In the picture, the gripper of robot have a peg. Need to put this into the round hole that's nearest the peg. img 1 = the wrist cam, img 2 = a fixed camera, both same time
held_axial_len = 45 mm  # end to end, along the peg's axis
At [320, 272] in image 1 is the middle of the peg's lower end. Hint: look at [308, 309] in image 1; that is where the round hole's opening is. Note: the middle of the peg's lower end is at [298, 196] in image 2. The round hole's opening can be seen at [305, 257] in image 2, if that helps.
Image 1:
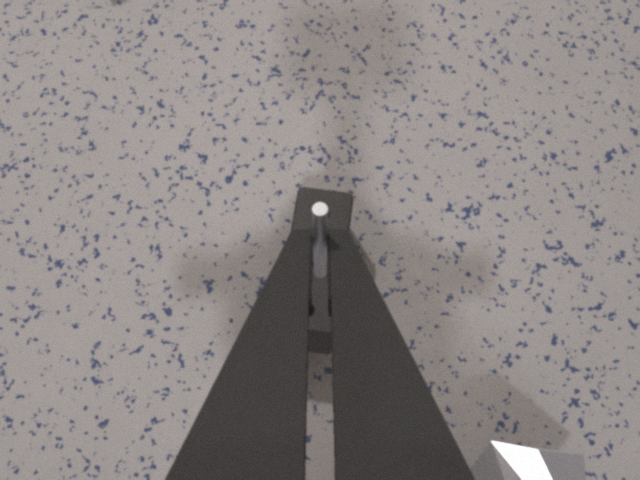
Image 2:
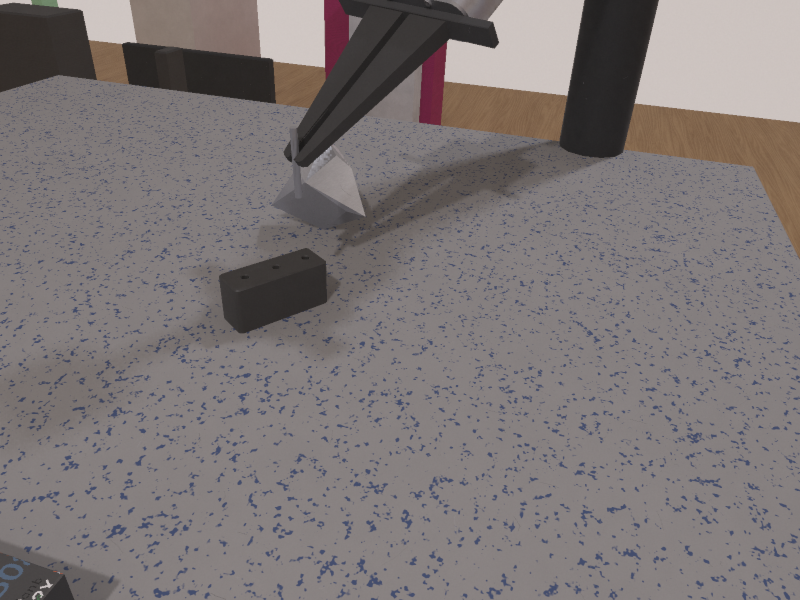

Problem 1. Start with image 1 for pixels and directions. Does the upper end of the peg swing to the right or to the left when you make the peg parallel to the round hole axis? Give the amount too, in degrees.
1 degree right

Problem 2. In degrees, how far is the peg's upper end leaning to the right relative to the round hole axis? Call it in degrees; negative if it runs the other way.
-1

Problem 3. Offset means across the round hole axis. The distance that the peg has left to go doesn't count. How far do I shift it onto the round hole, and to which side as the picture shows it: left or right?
4 mm to the left

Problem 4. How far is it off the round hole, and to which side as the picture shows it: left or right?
4 mm to the right

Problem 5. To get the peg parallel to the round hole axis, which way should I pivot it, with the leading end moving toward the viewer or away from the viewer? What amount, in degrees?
3 degrees away

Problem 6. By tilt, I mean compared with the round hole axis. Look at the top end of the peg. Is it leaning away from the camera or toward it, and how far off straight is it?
Away from the camera, 3 degrees

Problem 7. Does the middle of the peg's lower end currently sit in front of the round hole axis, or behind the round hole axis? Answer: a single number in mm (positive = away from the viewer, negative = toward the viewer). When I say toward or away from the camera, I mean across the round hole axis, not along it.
0
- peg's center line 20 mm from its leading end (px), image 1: [320, 247]
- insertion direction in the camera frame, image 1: [-0.02, 0.41, 0.91]
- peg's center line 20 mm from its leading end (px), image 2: [296, 167]
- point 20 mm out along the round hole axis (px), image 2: [304, 230]
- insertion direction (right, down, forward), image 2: [-0.04, 0.84, 0.54]
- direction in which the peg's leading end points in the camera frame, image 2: [-0.02, 0.82, 0.58]
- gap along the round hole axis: 42 mm
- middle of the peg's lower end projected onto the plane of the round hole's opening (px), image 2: [301, 255]
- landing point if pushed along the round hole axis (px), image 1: [318, 309]

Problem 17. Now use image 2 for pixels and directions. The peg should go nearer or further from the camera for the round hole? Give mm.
Nearer, 3 mm.
